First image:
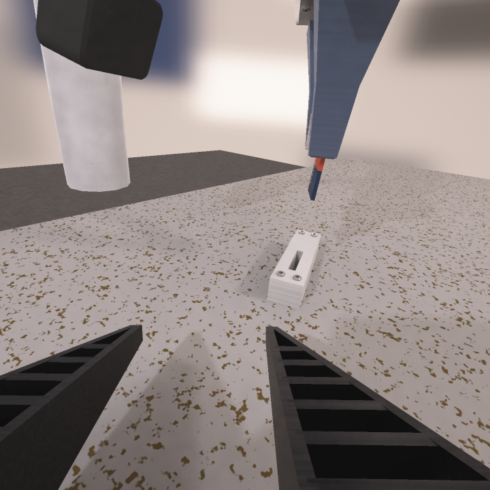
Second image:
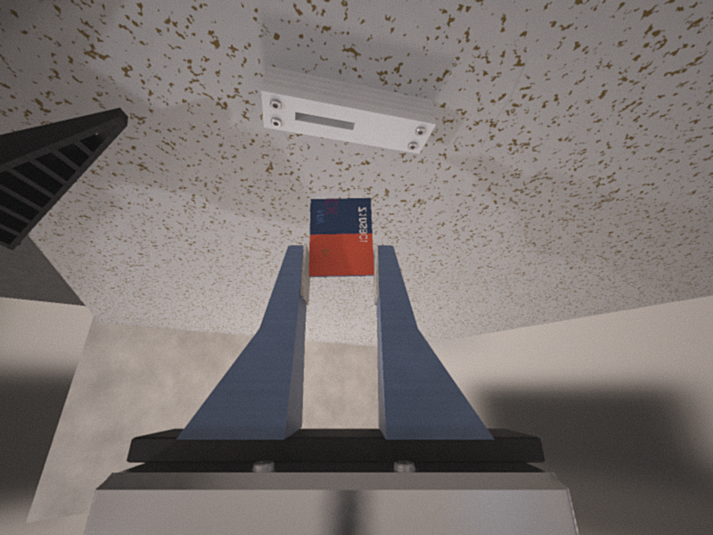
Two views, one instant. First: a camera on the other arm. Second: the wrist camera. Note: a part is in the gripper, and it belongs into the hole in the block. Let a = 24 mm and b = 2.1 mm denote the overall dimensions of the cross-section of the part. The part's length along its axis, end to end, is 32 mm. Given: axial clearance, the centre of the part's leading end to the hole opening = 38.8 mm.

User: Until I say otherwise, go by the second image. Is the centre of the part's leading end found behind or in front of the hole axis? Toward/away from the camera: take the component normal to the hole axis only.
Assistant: Behind

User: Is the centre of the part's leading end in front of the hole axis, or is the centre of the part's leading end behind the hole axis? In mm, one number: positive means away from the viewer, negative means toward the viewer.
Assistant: 2.1

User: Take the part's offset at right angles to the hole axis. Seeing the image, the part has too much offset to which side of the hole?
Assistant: The right

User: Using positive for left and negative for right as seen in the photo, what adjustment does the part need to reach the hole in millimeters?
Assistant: +7.7 mm

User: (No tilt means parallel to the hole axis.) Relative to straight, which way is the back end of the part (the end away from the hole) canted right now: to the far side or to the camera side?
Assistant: Far side

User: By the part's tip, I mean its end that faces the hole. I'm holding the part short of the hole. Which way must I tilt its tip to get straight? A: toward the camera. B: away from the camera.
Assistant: B

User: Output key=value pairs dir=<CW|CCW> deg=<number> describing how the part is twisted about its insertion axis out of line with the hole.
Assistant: dir=CCW deg=12.5

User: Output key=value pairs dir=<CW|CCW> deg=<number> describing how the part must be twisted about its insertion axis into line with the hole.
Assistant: dir=CW deg=12.5

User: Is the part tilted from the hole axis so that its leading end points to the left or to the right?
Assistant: Left

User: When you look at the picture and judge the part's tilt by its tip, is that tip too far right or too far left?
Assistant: The tip is too far left.
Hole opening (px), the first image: (296, 259)
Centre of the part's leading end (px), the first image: (310, 195)
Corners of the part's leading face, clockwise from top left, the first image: (307, 189), (311, 190), (314, 200), (310, 200)
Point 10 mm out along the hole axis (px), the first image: (298, 245)
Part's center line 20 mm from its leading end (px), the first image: (319, 159)
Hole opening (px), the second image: (325, 121)
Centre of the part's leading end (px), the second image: (340, 199)
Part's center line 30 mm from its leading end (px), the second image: (341, 270)
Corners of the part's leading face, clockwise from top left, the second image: (310, 198), (370, 197), (370, 200), (311, 201)
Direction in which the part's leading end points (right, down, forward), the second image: [-0.02, -0.95, 0.30]
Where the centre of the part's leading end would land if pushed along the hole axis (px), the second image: (342, 126)
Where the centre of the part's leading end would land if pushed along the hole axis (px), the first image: (300, 254)

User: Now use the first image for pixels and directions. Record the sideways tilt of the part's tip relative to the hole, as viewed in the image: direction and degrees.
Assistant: Left, 4.2°

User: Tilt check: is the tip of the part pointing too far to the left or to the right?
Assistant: left
